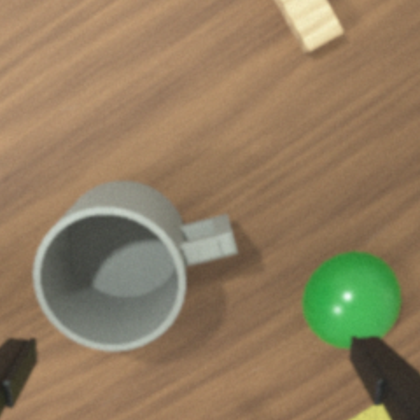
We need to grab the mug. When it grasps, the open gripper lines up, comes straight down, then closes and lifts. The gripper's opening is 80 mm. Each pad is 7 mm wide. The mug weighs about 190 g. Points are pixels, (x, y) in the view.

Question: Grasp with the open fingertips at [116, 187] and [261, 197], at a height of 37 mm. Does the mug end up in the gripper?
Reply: No.
